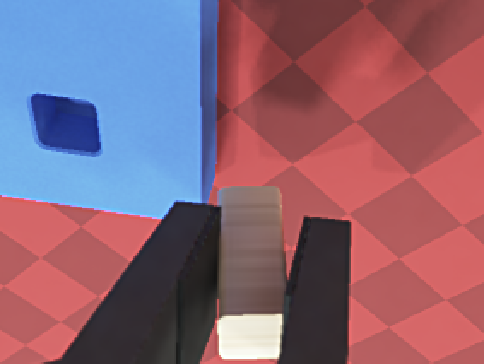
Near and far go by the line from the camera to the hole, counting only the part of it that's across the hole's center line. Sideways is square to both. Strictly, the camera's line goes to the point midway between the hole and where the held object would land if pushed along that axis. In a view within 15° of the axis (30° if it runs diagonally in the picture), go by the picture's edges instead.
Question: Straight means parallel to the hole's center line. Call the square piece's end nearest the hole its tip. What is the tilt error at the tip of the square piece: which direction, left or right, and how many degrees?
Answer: Left, 10°
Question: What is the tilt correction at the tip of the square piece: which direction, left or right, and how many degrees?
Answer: Right, 10°
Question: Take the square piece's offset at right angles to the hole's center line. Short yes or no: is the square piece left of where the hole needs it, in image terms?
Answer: No
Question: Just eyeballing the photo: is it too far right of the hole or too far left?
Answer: It's too far right.
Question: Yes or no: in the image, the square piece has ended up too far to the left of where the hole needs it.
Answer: No
